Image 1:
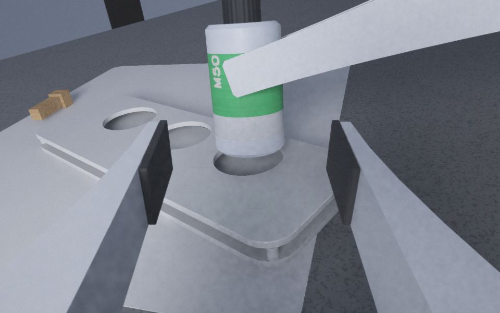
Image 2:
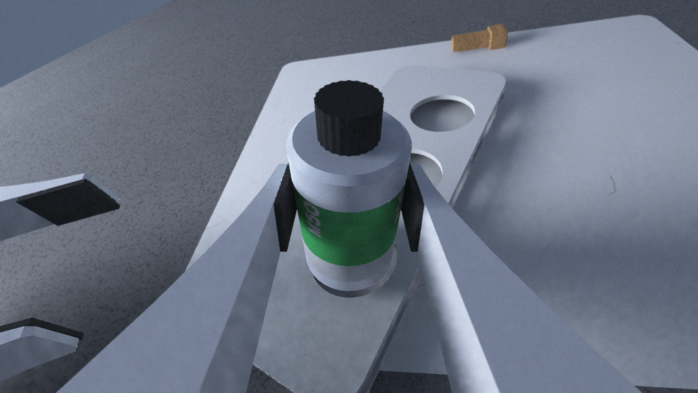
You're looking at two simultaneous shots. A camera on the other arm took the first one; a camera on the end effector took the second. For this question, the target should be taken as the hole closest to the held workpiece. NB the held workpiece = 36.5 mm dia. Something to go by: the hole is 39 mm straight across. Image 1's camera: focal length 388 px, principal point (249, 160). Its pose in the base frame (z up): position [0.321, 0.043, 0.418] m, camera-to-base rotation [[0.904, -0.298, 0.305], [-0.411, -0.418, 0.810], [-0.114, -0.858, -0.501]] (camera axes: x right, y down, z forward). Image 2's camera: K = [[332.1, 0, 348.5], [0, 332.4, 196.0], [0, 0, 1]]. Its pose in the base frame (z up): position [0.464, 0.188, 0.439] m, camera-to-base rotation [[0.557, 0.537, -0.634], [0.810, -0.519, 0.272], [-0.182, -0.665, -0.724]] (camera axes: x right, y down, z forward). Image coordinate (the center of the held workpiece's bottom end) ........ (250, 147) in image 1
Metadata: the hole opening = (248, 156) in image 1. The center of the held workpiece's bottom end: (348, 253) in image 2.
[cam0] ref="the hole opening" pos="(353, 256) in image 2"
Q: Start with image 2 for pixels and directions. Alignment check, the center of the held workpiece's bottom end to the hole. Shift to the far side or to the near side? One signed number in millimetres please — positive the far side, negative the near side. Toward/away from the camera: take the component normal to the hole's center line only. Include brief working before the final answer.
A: Image 2: leading end at (348, 253), hole at (353, 256)
Image 1: leading end at (250, 147), hole at (248, 156)
Let g be the gap along the axis, d the offset away from image 2's camera, and s the offset to the right in image 2
s ≈ -1.3 mm
In image 2 it looks 1.8 mm out along the axis: 0.55 g + 0.83 d + 0.01 s = 1.8
In image 1 it looks 4.6 mm out along the axis: 0.87 g - 0.01 d + 0.49 s = 4.6
Solving: g = 6.0 mm, d = -1.8 mm
=> 1.8
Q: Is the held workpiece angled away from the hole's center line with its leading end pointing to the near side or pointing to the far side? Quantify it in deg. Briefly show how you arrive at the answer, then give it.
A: Leading end at (348, 253)
50 mm back along its center line: (348, 168)
If it were straight, that would be at (320, 168)
The difference has a component of 6.7 px to the near side
At about 2.08 px/mm, that's 6.7 / 2.08 = 3.2 mm
Its upper end leans asin(3.2 / 50) = 4° that way, so its leading end points to the far side
=> Far side, 4°
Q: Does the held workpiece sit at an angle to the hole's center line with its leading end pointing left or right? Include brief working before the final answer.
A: Leading end at (348, 253)
50 mm back along its center line: (348, 168)
If it were straight, that would be at (320, 168)
The difference has a component of 27.0 px right
At about 3.14 px/mm, that's 27.0 / 3.14 = 8.6 mm
Its upper end leans asin(8.6 / 50) = 10° that way, so its leading end points left
=> Left
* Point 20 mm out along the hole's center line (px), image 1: (243, 123)
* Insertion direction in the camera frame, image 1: [0.11, 0.86, 0.50]
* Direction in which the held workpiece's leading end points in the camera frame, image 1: [0.06, 0.94, 0.34]
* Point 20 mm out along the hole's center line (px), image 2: (344, 229)
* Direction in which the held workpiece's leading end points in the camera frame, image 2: [0.00, 0.66, 0.75]
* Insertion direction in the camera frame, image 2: [0.18, 0.67, 0.72]
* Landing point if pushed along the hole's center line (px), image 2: (351, 260)
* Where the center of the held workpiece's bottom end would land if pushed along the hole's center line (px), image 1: (251, 157)
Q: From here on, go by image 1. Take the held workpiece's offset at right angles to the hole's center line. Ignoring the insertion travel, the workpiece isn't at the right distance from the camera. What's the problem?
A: It's too close to the camera.
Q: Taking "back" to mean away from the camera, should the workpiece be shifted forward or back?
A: back
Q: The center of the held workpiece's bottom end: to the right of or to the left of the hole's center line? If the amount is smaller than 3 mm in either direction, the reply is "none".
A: none
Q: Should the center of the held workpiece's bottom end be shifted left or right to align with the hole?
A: Left
